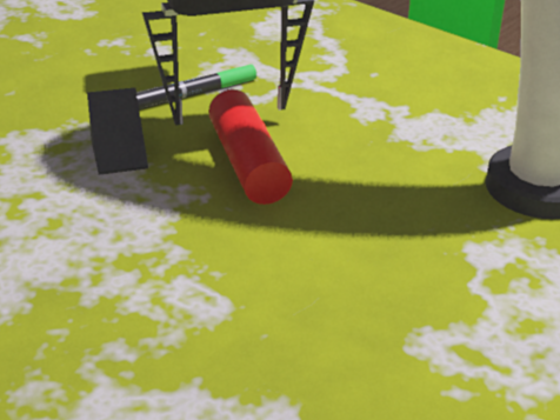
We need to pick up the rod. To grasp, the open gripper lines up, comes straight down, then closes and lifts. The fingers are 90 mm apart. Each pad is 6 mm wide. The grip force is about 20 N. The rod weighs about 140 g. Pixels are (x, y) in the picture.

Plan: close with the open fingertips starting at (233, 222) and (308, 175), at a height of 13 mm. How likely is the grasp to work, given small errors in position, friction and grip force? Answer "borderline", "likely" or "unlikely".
unlikely
